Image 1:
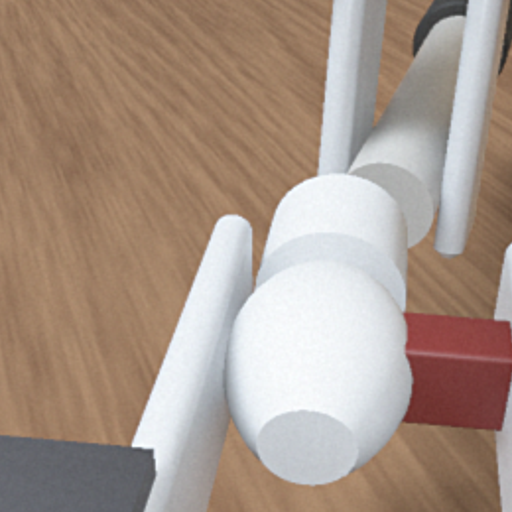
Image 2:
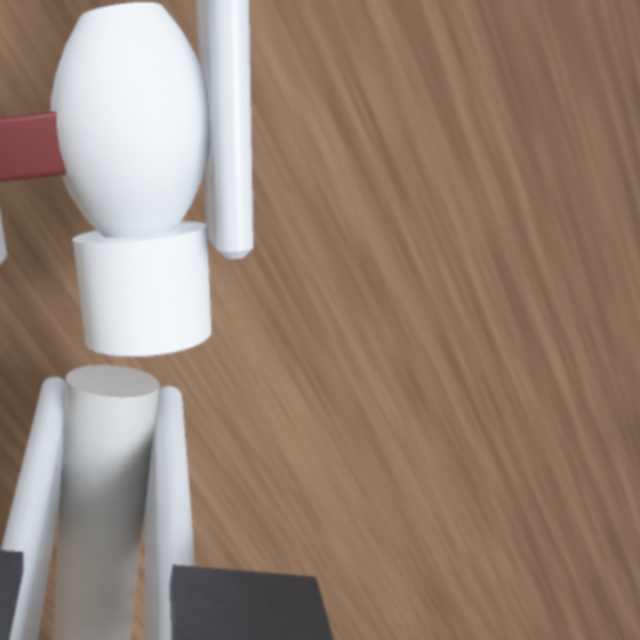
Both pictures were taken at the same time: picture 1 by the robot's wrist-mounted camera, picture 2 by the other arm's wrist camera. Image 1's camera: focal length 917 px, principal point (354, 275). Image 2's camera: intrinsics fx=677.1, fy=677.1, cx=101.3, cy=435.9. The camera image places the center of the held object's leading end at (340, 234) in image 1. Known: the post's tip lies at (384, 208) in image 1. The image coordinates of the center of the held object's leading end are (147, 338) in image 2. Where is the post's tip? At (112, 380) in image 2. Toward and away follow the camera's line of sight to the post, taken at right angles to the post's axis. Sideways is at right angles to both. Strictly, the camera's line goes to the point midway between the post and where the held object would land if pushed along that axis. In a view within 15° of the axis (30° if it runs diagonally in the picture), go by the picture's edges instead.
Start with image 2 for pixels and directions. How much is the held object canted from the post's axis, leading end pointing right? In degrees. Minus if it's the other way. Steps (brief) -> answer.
Leading end at (147, 338)
30 mm back along its center line: (127, 90)
If it were straight, that would be at (173, 89)
The difference has a component of 45.7 px left
At about 8.55 px/mm, that's 45.7 / 8.55 = 5.3 mm
Its back end leans asin(5.3 / 30) = 10° that way, so its leading end points right
Final answer: 10
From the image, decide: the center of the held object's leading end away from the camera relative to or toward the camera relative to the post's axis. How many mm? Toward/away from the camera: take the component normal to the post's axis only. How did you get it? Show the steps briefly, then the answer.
Image 2: leading end at (147, 338), post at (112, 380)
Image 1: leading end at (340, 234), post at (384, 208)
Let g be the gap along the axis, d the offset away from image 2's camera, and s the offset to the right in image 2
s ≈ 4.2 mm
In image 2 it looks 6.1 mm out along the axis: 0.94 g + 0.34 d - 0.01 s = 6.1
In image 1 it looks 5.2 mm out along the axis: 0.5 g + 0.83 d + 0.25 s = 5.2
Solving: g = 6.0 mm, d = 1.4 mm
Final answer: away, 1.4 mm
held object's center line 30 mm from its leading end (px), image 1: (315, 391)
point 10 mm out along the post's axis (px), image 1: (366, 246)
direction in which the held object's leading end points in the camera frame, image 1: [0.07, -0.55, 0.84]
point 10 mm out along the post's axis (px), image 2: (118, 308)
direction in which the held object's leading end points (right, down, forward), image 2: [0.11, 0.91, 0.40]
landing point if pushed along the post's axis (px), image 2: (143, 379)
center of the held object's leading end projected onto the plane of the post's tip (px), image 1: (351, 212)
